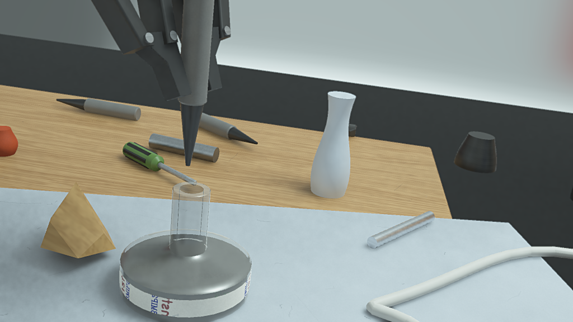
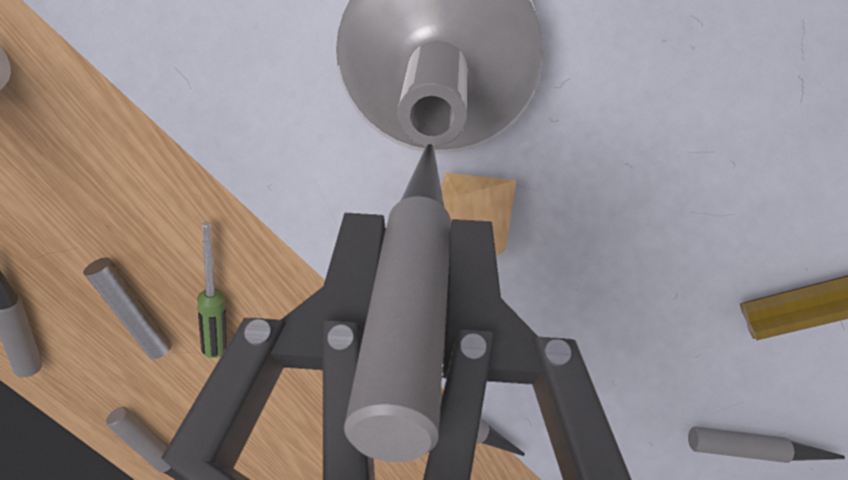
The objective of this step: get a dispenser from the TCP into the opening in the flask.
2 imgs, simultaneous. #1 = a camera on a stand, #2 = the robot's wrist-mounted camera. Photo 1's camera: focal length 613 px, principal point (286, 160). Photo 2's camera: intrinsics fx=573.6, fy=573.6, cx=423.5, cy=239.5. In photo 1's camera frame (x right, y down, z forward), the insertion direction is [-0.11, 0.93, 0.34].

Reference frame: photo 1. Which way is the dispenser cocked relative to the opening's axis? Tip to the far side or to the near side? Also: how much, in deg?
near side, 0.4 degrees
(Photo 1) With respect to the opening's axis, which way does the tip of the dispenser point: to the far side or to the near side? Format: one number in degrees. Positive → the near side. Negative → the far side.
0.4
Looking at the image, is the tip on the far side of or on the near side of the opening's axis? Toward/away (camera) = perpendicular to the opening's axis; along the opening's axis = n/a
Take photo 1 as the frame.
far side
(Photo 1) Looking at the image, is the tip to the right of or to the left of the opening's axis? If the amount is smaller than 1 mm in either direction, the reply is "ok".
left
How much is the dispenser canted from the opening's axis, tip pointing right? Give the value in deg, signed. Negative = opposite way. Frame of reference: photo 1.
-0.3
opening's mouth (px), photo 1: (191, 188)
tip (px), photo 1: (187, 165)
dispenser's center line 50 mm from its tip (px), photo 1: (194, 67)
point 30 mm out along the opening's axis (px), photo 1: (195, 132)
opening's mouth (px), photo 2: (431, 116)
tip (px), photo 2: (429, 147)
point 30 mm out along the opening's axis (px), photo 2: (425, 172)
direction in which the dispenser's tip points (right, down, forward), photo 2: [0.07, -0.61, 0.79]
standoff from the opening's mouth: 11.9 mm
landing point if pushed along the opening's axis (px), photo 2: (432, 127)
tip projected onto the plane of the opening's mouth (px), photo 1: (186, 186)
